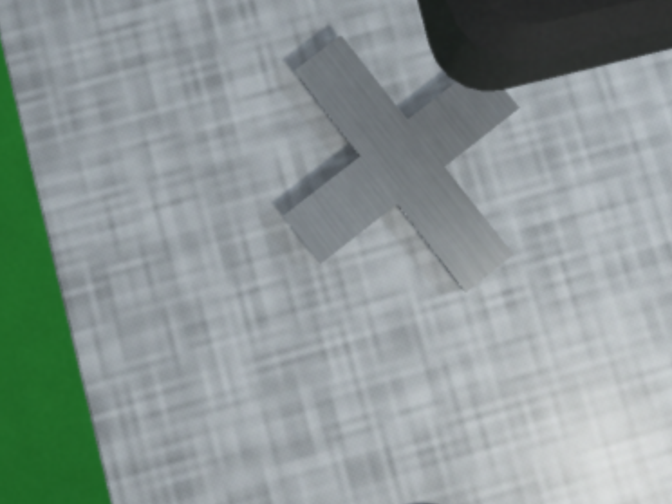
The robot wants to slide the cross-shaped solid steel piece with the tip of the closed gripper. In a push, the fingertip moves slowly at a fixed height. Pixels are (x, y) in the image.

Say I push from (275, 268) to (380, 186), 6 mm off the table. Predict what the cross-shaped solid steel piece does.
It slides along with almost no turn.
